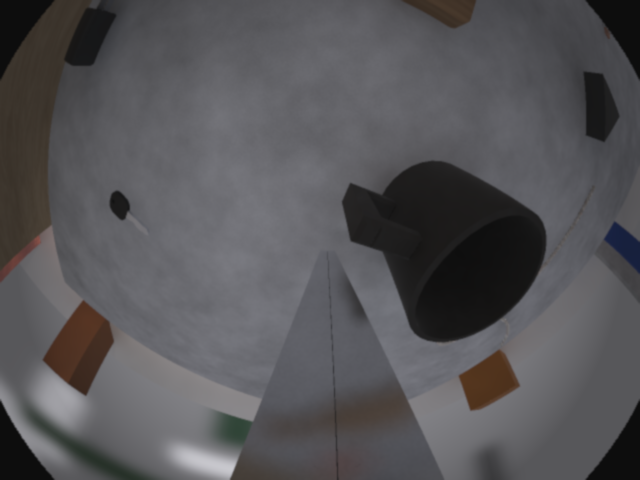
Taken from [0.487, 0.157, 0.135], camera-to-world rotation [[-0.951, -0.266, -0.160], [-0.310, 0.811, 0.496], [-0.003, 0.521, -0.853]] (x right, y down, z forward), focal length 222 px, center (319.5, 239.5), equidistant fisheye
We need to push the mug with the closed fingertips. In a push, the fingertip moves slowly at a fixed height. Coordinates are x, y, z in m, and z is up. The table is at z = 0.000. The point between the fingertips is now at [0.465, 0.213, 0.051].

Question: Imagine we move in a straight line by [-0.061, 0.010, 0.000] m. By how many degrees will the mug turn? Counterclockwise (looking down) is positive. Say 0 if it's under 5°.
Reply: 25

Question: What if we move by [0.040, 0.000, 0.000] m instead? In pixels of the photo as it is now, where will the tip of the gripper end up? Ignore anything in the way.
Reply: [243, 233]

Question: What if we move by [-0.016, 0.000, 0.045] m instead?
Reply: [374, 346]
